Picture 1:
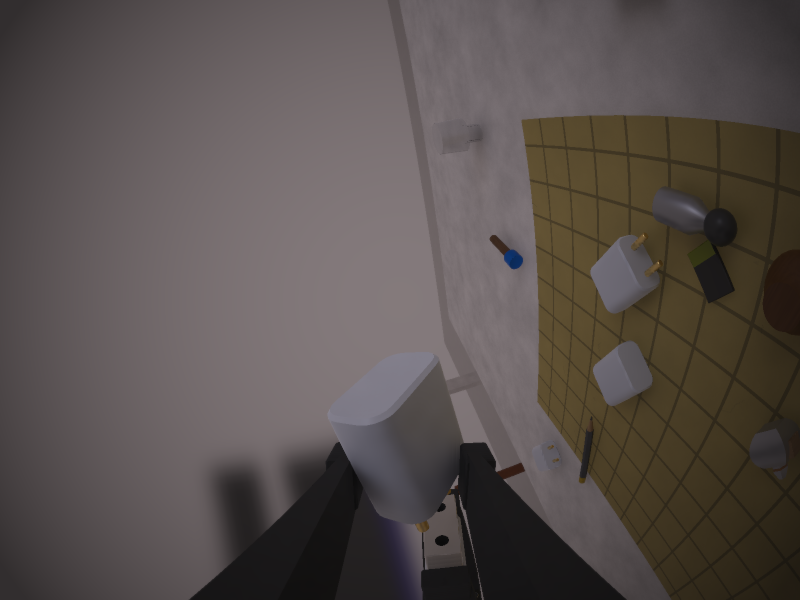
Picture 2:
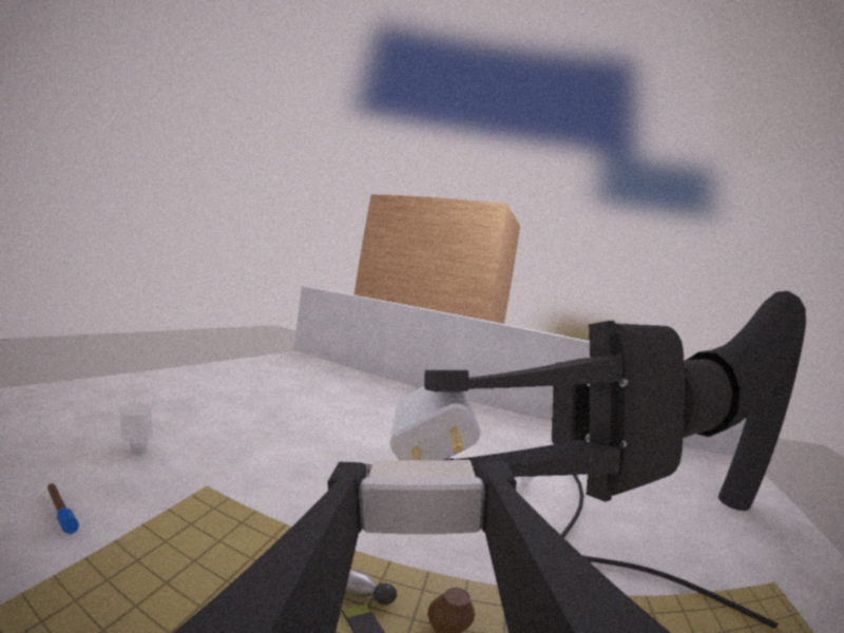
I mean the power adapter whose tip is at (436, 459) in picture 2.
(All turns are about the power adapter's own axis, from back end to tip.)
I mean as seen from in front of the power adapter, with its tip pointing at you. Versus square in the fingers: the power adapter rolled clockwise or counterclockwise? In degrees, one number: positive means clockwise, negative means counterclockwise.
-30

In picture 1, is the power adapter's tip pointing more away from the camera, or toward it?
Away
